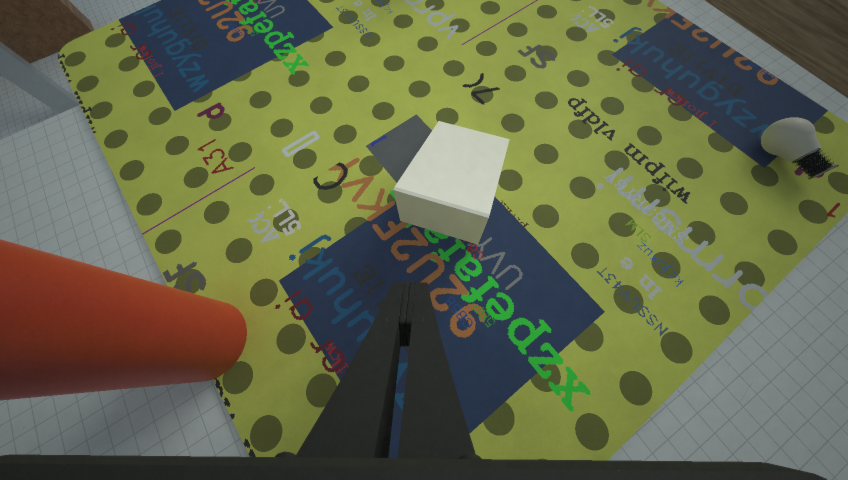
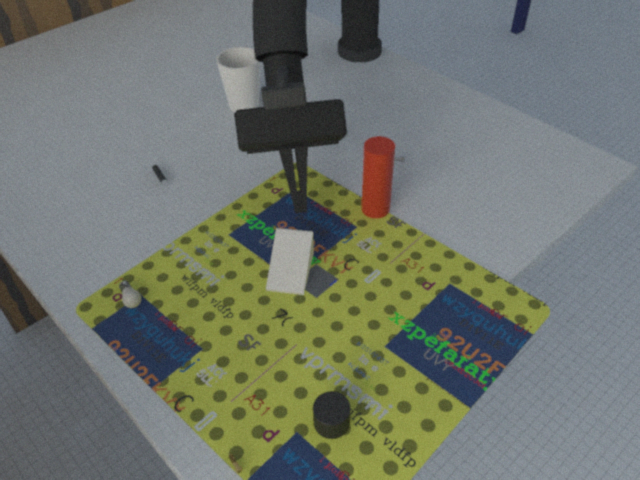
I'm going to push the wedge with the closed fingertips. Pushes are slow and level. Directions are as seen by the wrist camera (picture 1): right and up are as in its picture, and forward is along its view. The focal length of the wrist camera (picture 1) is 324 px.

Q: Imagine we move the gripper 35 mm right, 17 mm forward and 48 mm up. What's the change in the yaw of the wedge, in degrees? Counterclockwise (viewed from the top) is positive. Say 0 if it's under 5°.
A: 21

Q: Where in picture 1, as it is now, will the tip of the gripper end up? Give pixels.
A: [476, 197]

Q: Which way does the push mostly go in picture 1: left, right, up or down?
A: up

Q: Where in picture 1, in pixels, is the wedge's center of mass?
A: [453, 183]

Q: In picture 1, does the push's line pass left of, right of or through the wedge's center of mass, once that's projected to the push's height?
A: Right of it
